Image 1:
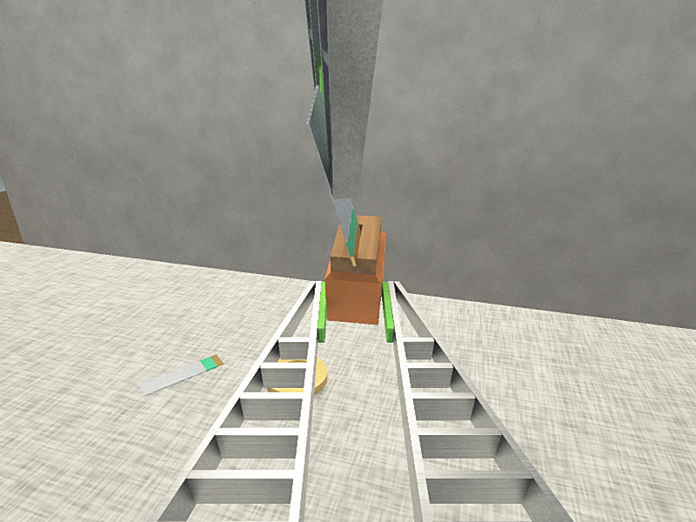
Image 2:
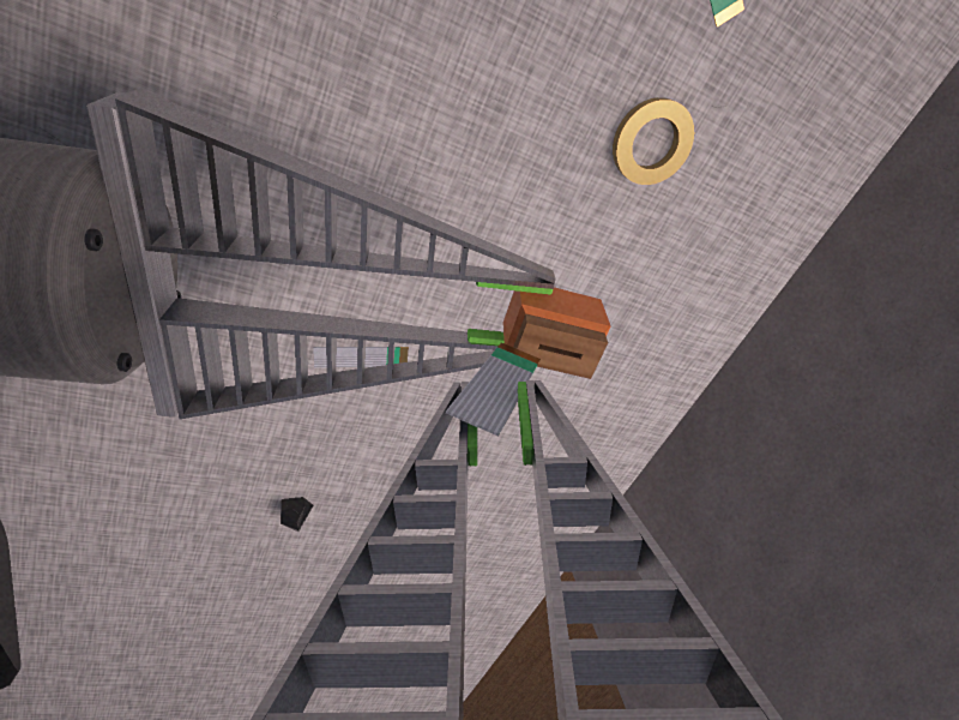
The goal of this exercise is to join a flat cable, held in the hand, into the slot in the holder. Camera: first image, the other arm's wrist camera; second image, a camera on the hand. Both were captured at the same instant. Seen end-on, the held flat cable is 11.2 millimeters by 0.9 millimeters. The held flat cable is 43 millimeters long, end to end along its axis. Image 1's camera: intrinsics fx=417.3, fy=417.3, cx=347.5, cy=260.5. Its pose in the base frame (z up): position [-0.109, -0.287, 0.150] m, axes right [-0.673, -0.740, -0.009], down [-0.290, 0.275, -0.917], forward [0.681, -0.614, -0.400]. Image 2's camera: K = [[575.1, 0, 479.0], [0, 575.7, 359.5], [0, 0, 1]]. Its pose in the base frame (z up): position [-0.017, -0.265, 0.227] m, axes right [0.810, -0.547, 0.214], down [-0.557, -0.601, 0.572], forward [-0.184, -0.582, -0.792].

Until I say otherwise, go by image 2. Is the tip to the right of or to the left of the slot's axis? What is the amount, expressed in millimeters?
10.2 mm left

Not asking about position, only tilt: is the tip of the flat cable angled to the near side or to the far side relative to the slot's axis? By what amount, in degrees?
16.9 deg to the far side

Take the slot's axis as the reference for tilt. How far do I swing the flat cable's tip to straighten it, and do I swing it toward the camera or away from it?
16.9°, toward the camera

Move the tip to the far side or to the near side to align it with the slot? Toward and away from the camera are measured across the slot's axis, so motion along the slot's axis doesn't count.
far side

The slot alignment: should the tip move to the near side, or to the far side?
far side

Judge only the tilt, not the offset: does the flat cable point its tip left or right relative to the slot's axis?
right

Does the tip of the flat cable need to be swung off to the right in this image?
No.

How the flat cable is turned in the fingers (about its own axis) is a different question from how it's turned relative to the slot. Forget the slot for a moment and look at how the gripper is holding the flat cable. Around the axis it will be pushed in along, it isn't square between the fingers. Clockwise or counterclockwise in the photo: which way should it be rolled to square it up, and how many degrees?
counterclockwise, 19.9 degrees

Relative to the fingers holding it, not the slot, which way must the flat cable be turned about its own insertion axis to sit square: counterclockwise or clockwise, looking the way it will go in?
Counterclockwise
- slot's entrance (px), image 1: (357, 235)
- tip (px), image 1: (357, 248)
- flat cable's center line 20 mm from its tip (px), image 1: (340, 194)
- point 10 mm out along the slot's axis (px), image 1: (358, 204)
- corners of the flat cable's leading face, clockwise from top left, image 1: (357, 231), (360, 231), (356, 265), (353, 266)
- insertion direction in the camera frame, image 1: [0.01, 0.81, 0.59]
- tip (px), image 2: (520, 352)
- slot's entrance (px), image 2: (560, 352)
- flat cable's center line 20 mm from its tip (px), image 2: (501, 379)
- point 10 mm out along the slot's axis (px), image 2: (564, 374)
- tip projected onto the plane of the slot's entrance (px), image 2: (519, 345)
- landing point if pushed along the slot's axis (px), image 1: (356, 257)

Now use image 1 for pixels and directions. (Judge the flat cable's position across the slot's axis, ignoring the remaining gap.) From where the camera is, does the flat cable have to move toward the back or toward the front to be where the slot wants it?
back

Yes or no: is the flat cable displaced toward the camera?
Yes
